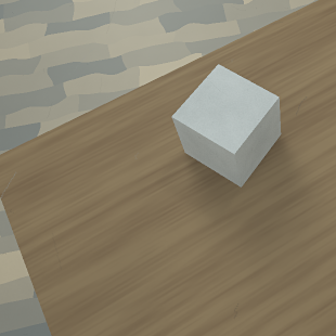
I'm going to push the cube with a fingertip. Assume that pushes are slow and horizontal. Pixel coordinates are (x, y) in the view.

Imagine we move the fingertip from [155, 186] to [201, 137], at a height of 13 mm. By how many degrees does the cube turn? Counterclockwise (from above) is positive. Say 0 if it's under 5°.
-12
